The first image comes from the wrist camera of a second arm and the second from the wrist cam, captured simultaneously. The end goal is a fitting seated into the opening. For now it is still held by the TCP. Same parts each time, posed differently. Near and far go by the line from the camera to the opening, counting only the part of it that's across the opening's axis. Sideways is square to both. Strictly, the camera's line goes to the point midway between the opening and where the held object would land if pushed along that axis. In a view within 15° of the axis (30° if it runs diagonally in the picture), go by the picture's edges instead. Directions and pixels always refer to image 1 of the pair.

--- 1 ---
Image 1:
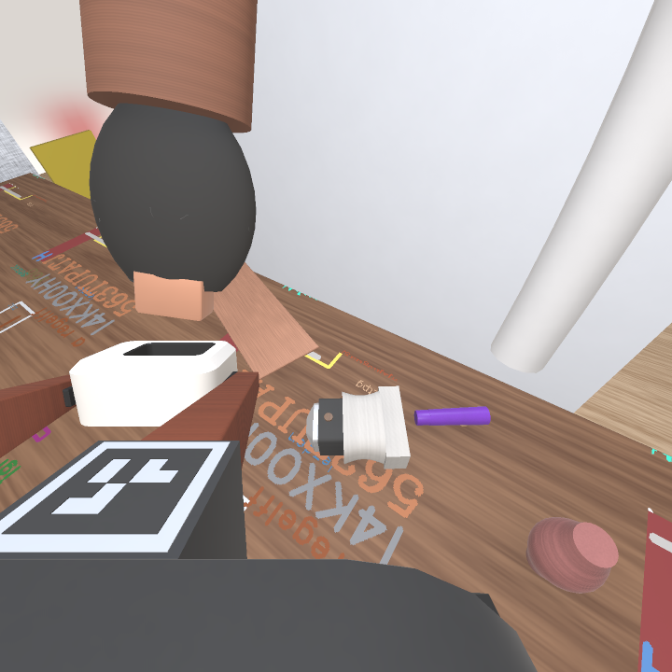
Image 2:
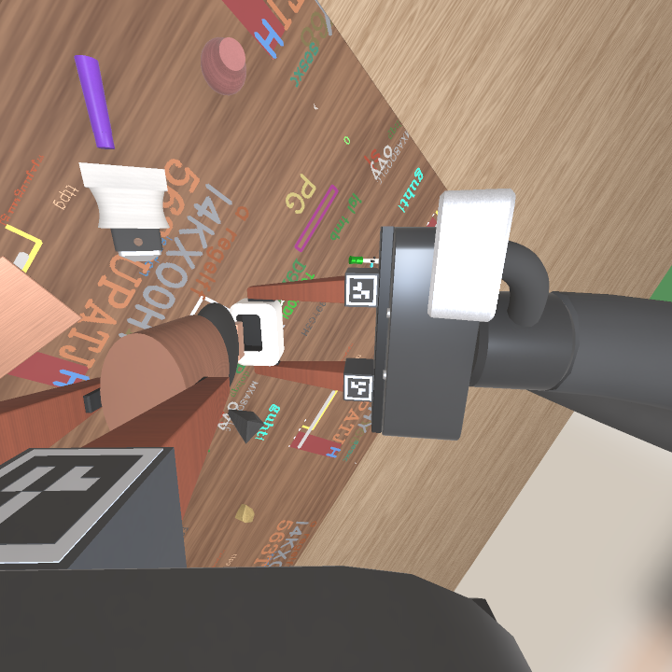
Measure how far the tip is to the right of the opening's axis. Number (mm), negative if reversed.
2.4
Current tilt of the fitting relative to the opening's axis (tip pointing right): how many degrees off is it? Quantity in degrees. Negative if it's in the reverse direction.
-5
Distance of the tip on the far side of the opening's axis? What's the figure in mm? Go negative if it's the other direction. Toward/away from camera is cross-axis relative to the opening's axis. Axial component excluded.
4.5

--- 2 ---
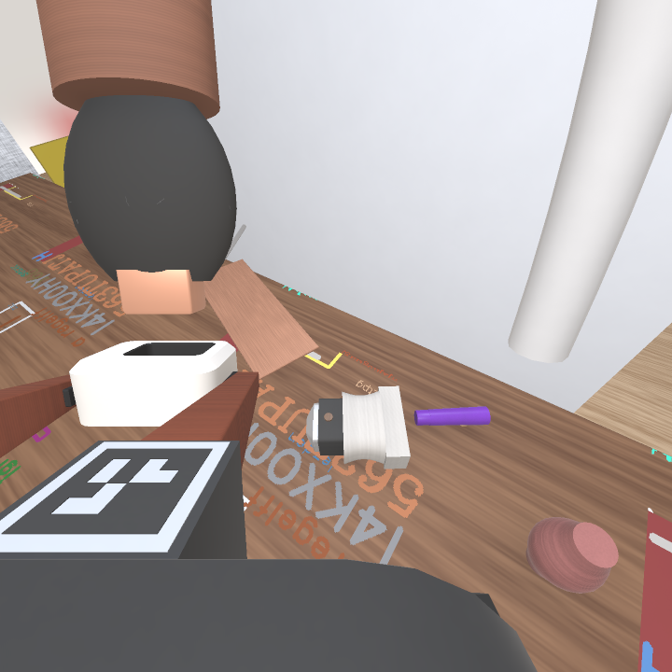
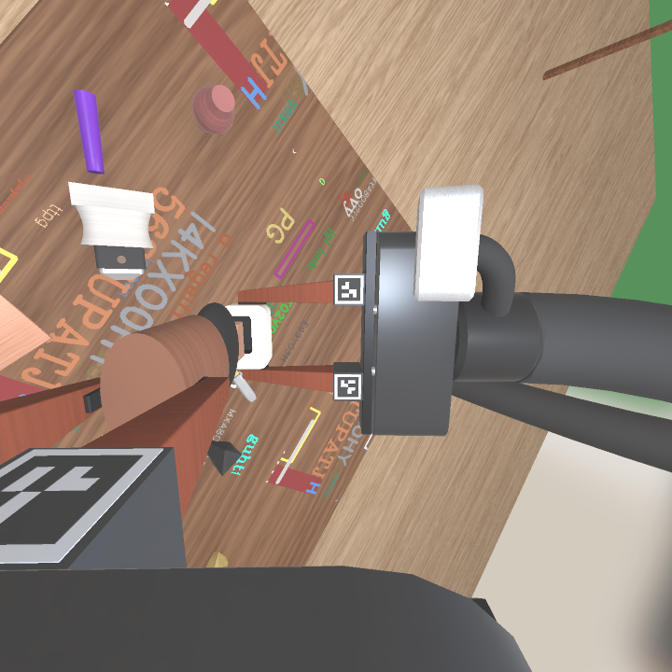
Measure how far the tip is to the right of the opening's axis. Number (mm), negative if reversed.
0.0
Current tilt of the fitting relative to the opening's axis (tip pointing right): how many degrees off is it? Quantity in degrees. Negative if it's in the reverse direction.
0
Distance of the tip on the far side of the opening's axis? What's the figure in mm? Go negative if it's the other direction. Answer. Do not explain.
0.0

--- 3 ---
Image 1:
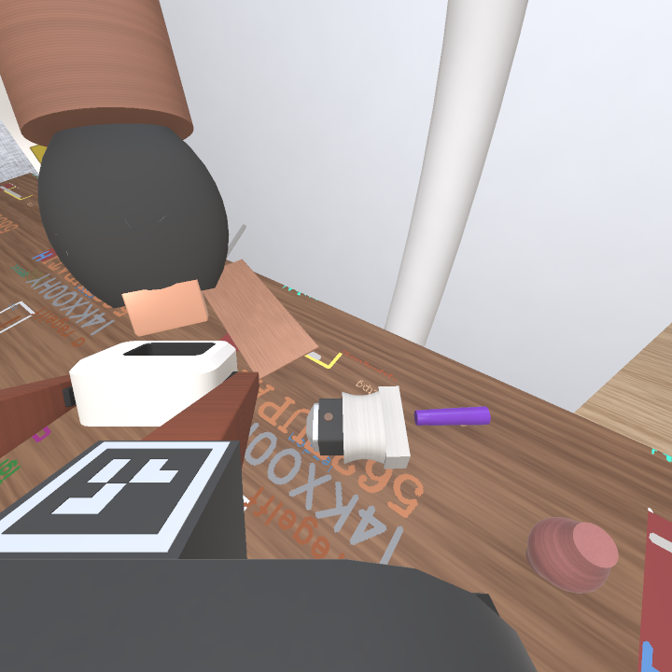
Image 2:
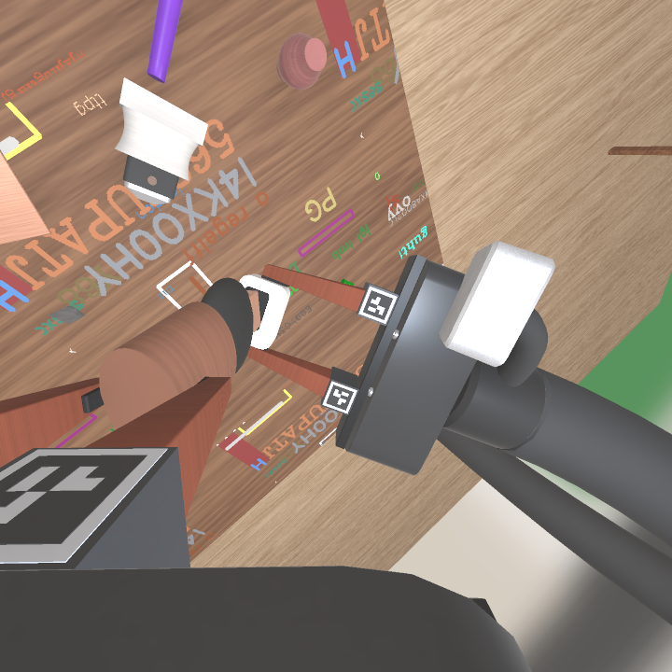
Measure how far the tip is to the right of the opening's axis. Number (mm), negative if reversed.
1.7
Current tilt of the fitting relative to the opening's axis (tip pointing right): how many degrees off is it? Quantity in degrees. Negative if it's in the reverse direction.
9

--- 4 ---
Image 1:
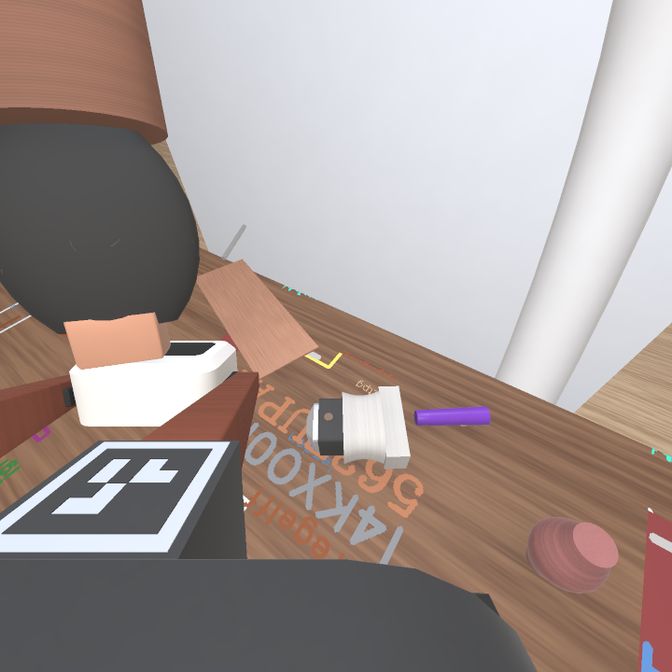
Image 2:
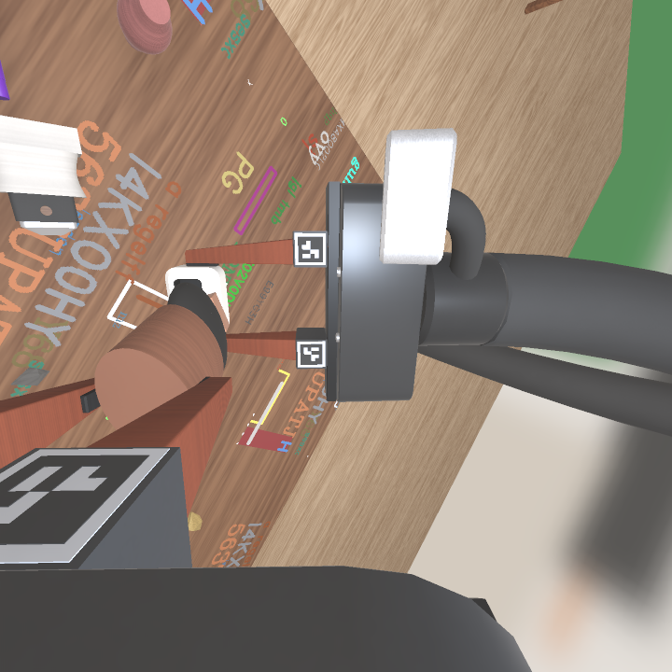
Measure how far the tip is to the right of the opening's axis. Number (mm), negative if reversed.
-10.3
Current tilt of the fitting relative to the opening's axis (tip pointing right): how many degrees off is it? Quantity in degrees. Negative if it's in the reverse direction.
4
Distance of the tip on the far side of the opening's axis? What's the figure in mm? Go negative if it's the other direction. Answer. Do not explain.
-7.1
